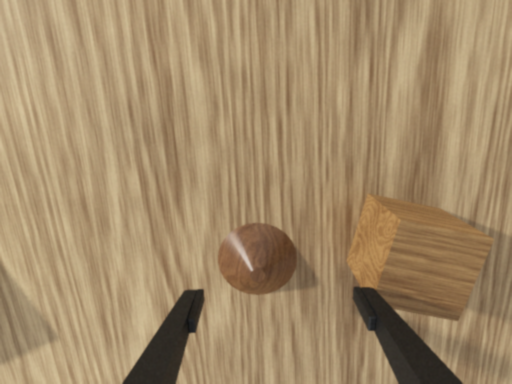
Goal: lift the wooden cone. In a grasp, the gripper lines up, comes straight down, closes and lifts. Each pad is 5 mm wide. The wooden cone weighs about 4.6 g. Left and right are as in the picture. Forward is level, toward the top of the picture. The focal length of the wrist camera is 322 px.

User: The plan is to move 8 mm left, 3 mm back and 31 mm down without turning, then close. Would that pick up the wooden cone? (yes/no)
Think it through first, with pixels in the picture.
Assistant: Open fingertips: [198, 263] and [316, 261]
Their height above the table: 9 mm
Way in: clear.
The fingers overlap it by 6 mm from their tips.
They meet a corner or a slope.
That's too steep for friction to hold.
Answer: no

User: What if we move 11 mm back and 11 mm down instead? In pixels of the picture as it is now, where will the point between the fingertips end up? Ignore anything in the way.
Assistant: [276, 301]

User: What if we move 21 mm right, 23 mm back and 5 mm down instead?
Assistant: [327, 335]

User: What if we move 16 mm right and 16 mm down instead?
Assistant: [313, 272]

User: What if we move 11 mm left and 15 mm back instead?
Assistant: [249, 326]

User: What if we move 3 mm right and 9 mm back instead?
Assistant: [284, 314]
